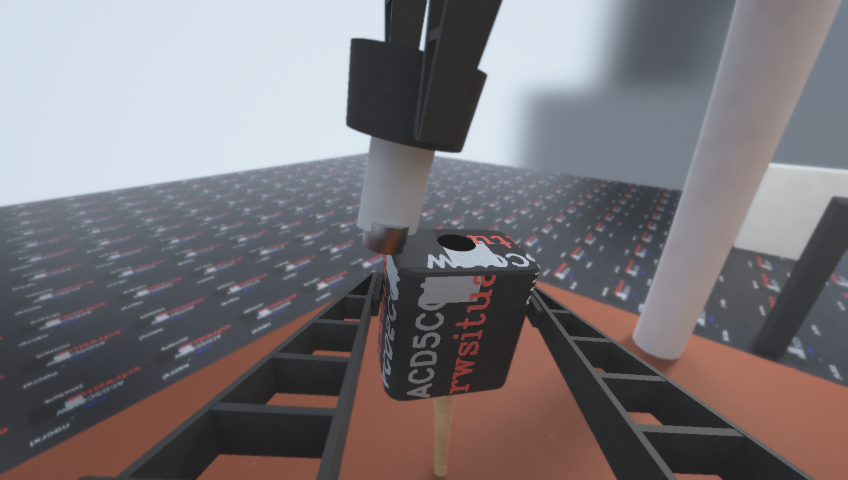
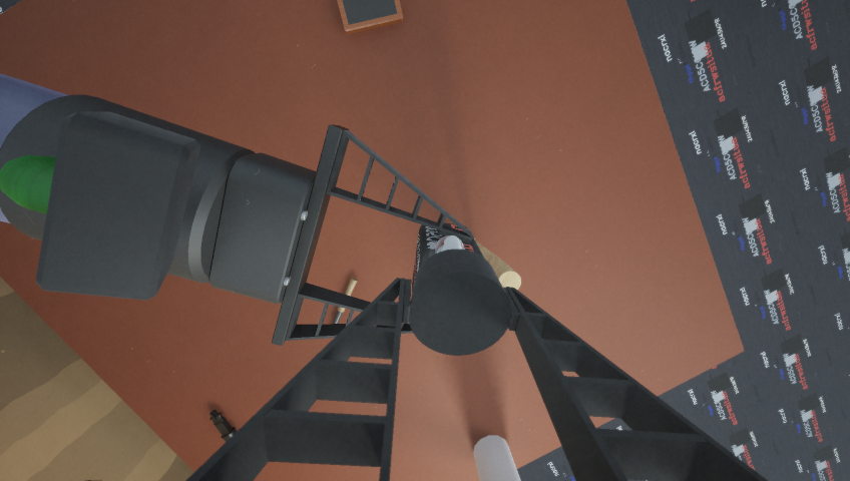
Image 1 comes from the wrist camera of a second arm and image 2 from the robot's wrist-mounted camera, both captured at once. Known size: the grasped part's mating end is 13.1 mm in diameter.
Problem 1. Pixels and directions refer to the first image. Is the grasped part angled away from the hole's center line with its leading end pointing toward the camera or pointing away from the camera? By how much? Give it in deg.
toward, 1°

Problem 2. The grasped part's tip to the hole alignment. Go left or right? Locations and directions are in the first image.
right

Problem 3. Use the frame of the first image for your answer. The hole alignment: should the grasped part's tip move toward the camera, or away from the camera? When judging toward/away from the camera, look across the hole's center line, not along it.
away

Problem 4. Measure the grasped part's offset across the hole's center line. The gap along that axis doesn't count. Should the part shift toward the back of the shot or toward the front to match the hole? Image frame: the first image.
Toward the back

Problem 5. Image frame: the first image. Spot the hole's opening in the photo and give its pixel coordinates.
[456, 242]

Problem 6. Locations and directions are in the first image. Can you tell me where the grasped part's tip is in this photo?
[384, 245]

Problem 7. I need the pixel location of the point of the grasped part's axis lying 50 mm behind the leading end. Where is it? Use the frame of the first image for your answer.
[420, 60]

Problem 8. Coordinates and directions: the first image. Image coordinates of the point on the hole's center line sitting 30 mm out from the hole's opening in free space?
[471, 154]

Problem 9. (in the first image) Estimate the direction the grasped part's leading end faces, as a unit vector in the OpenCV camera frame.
[-0.22, 0.89, 0.39]

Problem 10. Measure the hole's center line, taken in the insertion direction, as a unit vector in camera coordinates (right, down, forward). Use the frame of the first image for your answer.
[-0.12, 0.90, 0.41]

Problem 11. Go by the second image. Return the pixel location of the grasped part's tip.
[449, 247]

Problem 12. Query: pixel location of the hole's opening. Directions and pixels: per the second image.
[455, 297]

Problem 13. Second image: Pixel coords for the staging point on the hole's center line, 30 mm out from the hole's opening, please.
[463, 332]

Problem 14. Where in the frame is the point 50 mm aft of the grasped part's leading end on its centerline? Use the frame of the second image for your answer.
[459, 316]

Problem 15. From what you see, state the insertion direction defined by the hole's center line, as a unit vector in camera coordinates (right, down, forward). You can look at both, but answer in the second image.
[-0.02, -0.32, 0.95]

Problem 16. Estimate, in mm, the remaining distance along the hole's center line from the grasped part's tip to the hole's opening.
2.8 mm

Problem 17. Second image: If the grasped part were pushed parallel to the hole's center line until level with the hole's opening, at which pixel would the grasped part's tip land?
[448, 245]

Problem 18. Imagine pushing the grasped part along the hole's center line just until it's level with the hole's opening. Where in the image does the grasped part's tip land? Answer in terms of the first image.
[383, 253]
